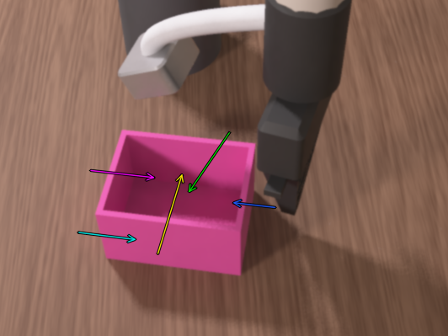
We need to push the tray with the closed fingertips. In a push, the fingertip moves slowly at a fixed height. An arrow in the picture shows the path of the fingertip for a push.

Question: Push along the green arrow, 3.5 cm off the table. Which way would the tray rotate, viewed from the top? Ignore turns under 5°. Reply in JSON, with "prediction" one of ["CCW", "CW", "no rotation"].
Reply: {"prediction": "CW"}
